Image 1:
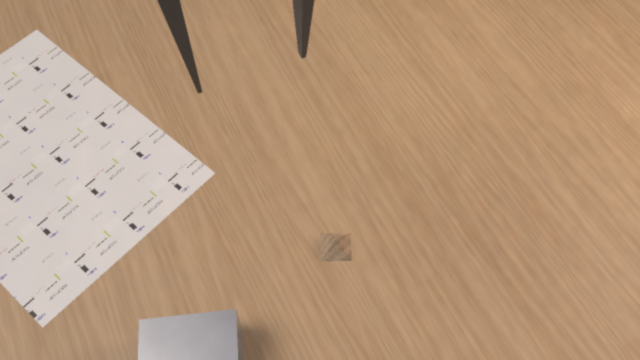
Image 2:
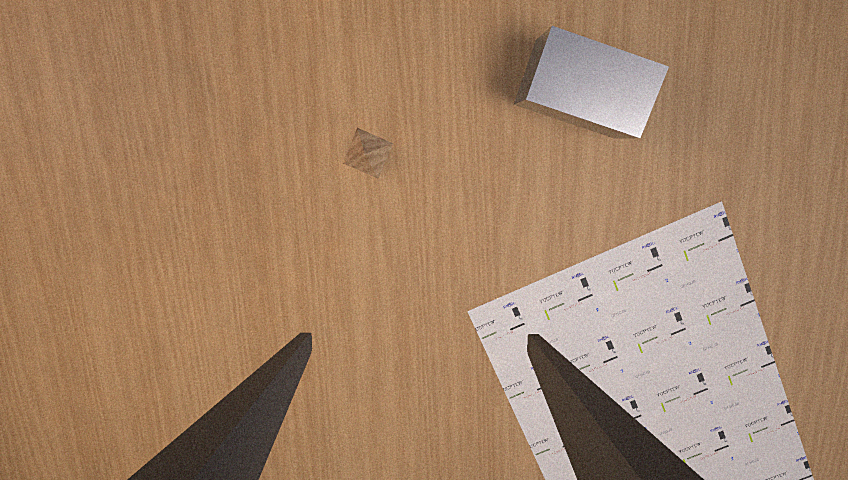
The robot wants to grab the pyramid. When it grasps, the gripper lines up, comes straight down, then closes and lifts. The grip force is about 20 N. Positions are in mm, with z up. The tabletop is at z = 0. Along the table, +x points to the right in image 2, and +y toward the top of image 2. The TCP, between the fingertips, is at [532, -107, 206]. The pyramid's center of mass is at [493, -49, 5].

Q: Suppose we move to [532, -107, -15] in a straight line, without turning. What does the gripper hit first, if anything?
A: The table
